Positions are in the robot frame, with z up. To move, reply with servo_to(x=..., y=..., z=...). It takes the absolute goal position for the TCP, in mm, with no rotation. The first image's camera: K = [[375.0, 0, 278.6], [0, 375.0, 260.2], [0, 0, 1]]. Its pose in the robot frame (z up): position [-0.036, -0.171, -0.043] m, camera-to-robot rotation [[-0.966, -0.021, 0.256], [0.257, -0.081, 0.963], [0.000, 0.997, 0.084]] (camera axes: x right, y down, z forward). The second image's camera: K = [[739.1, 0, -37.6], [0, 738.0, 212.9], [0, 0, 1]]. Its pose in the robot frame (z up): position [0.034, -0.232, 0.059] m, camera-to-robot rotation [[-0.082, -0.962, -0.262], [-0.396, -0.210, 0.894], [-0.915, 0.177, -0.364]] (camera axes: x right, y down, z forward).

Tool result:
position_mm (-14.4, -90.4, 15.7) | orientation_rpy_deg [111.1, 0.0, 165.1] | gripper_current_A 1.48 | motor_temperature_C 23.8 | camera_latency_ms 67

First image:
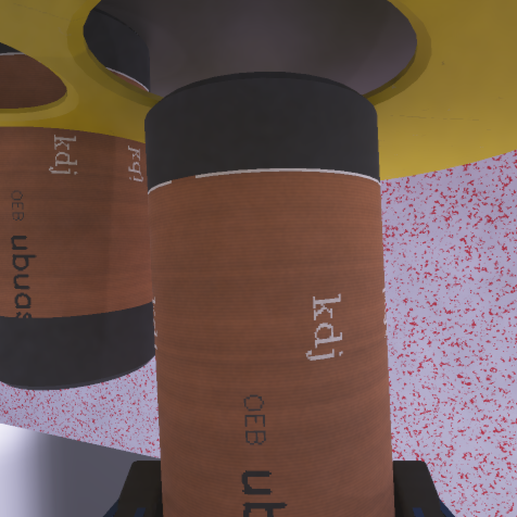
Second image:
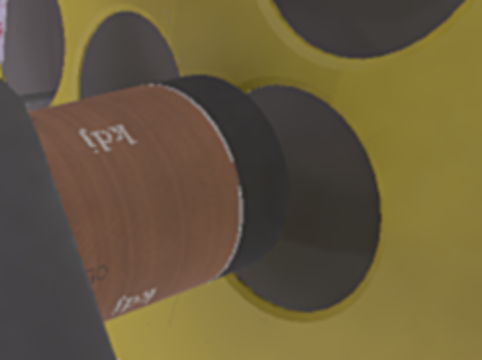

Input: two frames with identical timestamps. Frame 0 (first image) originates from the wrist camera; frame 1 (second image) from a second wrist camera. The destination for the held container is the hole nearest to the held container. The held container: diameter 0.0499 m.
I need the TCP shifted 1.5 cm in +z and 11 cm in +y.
servo_to(x=-14.4, y=19.6, z=30.7)
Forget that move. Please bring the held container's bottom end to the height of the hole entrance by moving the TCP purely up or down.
servo_to(x=-14.4, y=-90.4, z=13.2)
